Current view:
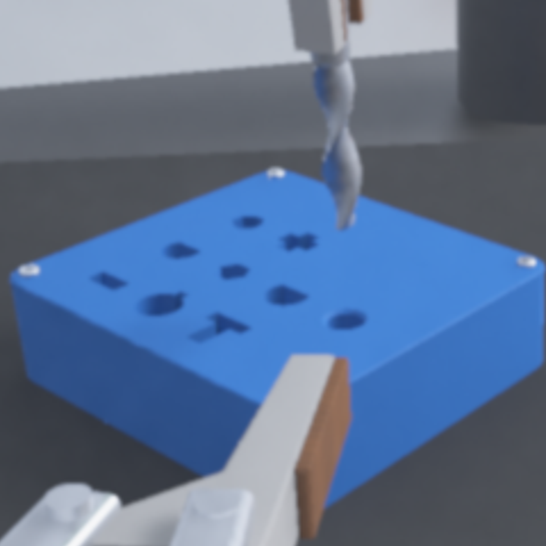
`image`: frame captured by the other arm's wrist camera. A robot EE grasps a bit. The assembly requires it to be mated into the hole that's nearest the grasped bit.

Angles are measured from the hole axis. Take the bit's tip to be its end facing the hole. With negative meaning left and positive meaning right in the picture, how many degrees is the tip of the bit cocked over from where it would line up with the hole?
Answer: 2°
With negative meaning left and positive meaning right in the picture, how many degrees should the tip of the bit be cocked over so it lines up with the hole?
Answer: -2°
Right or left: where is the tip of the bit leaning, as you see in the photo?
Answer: right
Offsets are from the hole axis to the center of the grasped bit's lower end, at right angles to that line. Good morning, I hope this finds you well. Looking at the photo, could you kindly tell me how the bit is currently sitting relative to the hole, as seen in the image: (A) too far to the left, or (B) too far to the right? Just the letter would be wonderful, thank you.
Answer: B
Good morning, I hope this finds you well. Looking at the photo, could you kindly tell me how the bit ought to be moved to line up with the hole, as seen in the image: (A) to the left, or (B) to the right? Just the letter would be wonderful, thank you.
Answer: A
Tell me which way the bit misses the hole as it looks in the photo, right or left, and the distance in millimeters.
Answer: Right, 1.5 millimeters
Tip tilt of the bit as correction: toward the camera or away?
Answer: As correction, the tip should be tilted 6° toward the camera.
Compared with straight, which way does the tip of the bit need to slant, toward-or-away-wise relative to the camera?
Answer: Toward the camera
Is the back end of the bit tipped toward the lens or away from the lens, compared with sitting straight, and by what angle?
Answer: Toward the lens, 6°
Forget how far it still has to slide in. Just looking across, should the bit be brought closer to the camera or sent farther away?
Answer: closer
